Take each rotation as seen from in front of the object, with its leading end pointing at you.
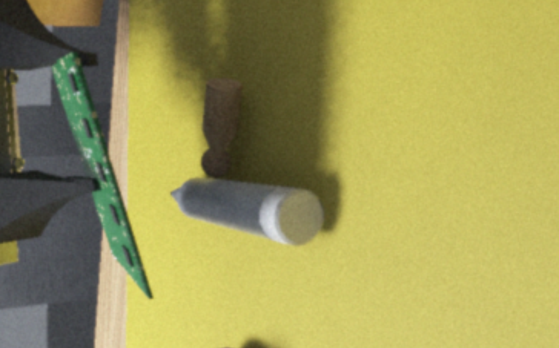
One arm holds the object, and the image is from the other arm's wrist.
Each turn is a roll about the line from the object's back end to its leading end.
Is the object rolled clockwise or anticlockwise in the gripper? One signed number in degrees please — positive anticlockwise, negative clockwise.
15.0
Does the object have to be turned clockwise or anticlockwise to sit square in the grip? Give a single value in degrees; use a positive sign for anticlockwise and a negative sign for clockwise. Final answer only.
-15.0
